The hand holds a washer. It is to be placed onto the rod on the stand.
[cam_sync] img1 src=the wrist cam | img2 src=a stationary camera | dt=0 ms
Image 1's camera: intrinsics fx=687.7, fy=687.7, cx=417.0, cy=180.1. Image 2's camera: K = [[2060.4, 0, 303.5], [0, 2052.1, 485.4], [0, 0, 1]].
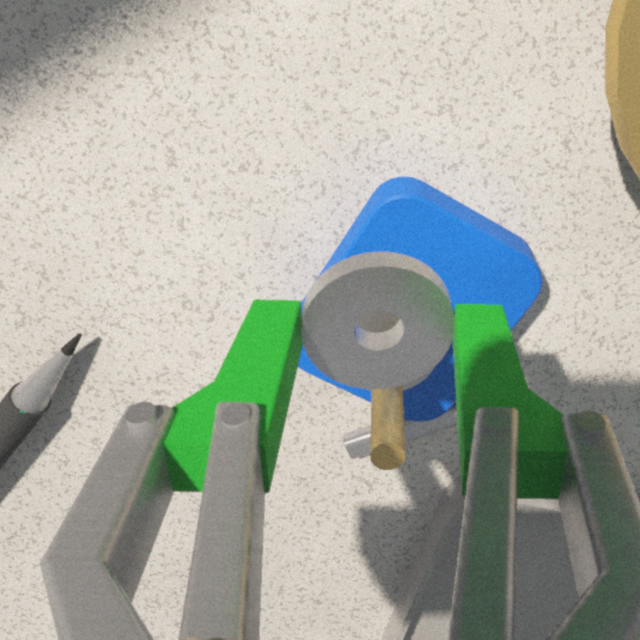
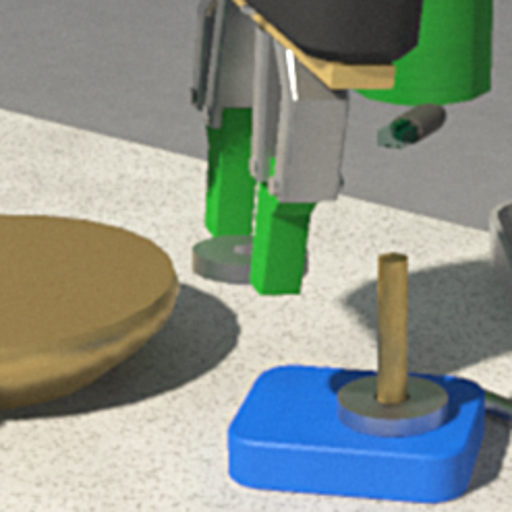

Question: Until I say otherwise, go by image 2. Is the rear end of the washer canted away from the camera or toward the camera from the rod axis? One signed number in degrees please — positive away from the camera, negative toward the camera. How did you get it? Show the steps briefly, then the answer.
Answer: Leading end at [250, 270]
10 mm back along its center line: [251, 234]
If it were straight, that would be at [249, 234]
The difference has a component of 1.1 px away from the camera
At about 1.27 px/mm, that's 1.1 / 1.27 = 0.9 mm
Its rear end leans asin(0.9 / 10) = 5° that way, so its leading end points toward the camera
=> 5
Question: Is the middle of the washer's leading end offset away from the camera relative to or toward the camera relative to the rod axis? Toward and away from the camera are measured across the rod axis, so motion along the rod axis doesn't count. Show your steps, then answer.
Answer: Image 2: leading end at [250, 270], rod at [392, 257]
Image 1: leading end at [377, 313], rod at [387, 456]
Let g be the gap along the axis, d the offset away from image 2's camera, and s the offset to the right in image 2
s ≈ -38.8 mm
In image 2 it looks -3.4 mm out along the axis: 0.94 g + 0.35 d + 0.01 s = -3.4
In image 1 it looks -1.9 mm across the axis (right is positive): 0.94 d - 0.34 s = -1.9
Solving: g = 2.8 mm, d = -16.1 mm
=> Toward
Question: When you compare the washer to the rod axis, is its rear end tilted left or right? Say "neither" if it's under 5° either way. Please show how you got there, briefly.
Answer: Leading end at [250, 270]
10 mm back along its center line: [251, 234]
If it were straight, that would be at [249, 234]
The difference has a component of 1.8 px right
At about 3.76 px/mm, that's 1.8 / 3.76 = 0.5 mm
Its rear end leans asin(0.5 / 10) = 3° that way, so its leading end points left
=> neither
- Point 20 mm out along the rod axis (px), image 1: [388, 527]
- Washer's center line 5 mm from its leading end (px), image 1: [378, 328]
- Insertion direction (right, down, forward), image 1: [-0.05, -0.38, 0.92]
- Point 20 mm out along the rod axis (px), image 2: [393, 188]
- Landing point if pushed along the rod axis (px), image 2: [250, 280]
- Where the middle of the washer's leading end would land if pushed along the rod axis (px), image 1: [377, 306]
